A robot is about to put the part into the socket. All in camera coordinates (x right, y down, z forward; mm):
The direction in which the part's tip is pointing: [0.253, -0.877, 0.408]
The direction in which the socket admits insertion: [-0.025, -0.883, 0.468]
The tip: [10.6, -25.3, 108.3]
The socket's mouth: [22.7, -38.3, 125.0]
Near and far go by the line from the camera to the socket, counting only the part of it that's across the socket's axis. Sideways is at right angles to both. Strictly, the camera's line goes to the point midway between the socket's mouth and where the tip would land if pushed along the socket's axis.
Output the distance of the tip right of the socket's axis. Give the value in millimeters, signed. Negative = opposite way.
-10.5

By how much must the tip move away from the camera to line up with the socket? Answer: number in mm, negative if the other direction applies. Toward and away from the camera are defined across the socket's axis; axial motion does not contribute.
11.1

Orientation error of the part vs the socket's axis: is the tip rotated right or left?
right
